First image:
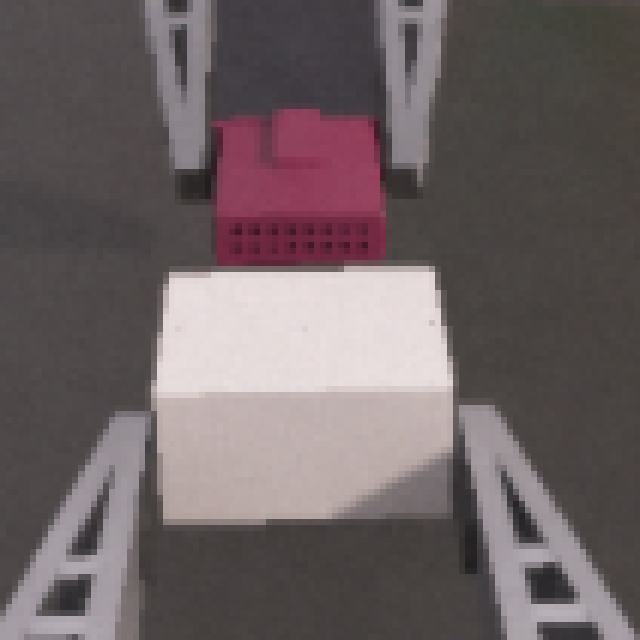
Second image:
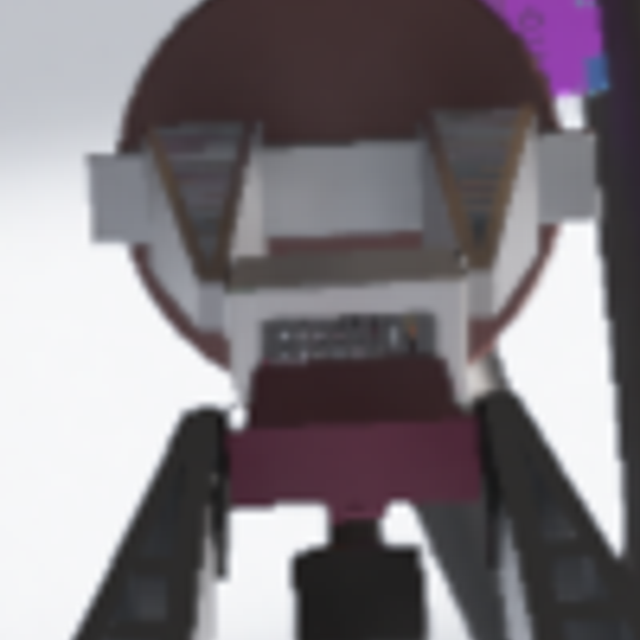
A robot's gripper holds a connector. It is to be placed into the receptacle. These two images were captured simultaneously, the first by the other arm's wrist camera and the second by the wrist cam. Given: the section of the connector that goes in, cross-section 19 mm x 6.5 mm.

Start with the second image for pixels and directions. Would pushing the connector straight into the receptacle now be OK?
Yes. It's lined up and straight, so push it straight in.
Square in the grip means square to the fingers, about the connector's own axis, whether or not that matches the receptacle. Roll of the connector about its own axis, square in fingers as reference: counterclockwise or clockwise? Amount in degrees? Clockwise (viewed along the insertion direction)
0 deg
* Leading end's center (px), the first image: x=300, y=239
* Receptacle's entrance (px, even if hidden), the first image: x=302, y=329
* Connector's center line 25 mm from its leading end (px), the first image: x=298, y=153
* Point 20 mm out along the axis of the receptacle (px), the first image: x=300, y=244
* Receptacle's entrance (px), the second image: x=348, y=346
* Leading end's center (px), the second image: x=350, y=389
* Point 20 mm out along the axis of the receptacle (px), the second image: x=350, y=386
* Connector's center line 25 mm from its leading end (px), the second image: x=353, y=456
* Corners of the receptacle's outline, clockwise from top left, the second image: x=257, y=319, x=436, y=310, x=438, y=372, x=261, y=381
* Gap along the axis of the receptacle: 21.4 mm
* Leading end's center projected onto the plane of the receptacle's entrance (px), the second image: x=348, y=346
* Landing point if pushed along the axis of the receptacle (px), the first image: x=302, y=329
